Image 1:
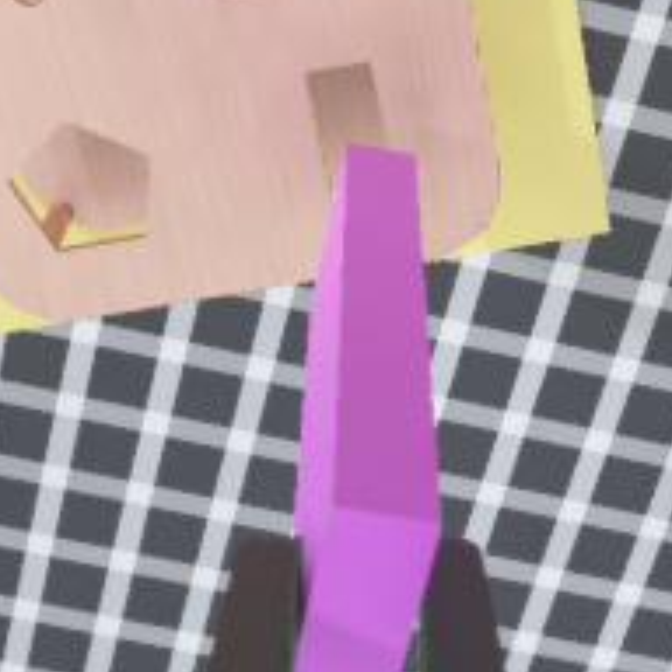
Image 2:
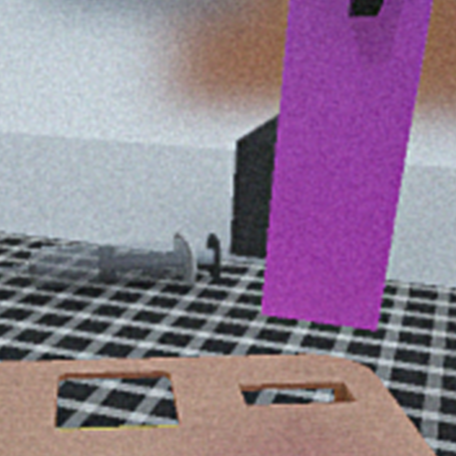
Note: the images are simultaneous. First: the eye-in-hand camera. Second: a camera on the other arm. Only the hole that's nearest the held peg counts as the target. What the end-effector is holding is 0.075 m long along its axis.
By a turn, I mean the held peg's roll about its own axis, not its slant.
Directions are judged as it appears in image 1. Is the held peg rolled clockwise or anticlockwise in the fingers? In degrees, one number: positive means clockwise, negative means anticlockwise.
12

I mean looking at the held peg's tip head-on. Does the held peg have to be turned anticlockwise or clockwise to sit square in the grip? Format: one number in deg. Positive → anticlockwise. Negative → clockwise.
-12

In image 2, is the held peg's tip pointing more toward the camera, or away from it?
away

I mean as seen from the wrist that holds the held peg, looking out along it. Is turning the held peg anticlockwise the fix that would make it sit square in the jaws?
yes
